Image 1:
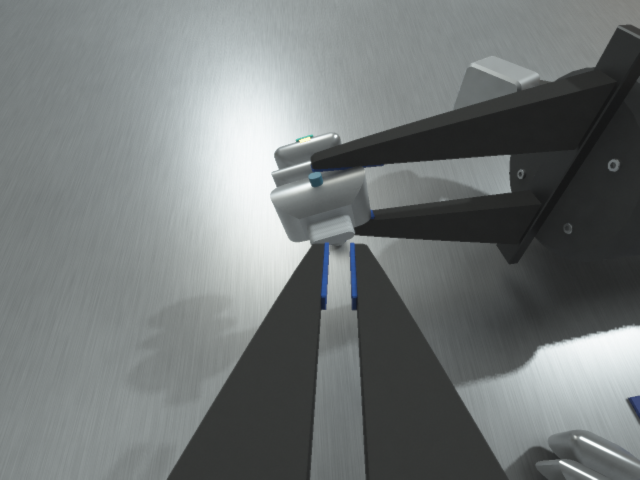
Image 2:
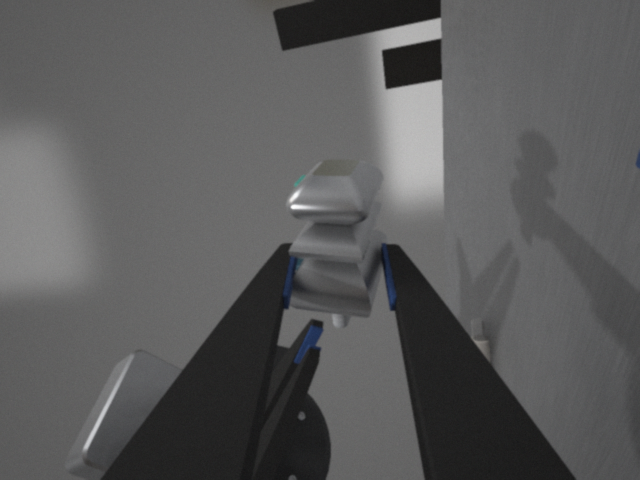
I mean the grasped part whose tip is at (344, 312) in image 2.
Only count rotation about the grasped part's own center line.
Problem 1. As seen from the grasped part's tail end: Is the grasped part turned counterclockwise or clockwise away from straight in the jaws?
clockwise
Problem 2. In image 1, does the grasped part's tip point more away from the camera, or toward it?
toward
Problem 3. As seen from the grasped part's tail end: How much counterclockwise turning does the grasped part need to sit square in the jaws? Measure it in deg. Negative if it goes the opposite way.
14
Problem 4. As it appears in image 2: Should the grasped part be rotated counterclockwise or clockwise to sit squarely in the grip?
counterclockwise
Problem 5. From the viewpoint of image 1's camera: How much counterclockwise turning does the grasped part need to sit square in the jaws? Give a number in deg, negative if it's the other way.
-14
